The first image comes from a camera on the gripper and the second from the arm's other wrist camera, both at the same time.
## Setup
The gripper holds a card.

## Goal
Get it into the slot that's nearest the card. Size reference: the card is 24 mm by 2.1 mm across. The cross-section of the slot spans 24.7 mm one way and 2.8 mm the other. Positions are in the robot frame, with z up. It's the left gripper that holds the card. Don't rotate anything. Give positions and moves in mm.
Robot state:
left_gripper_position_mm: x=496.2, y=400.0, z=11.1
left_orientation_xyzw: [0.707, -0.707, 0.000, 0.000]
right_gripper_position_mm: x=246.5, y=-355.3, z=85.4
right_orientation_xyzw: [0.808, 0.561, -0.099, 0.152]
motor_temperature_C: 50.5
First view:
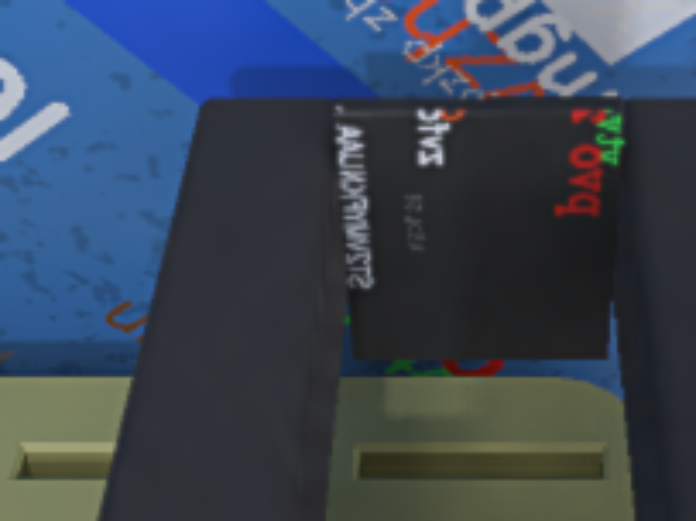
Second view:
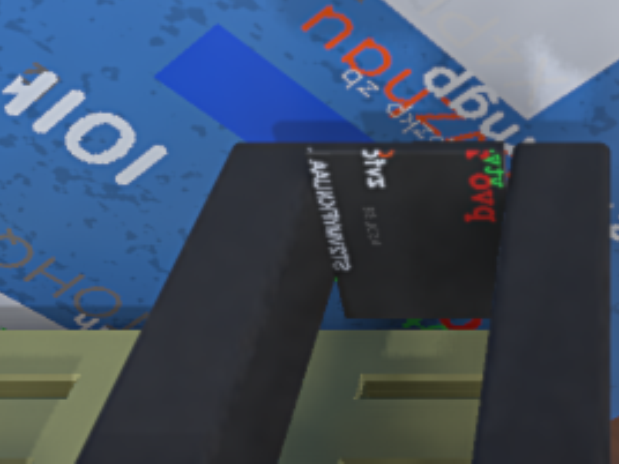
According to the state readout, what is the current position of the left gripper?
x=496.2, y=400.0, z=11.1
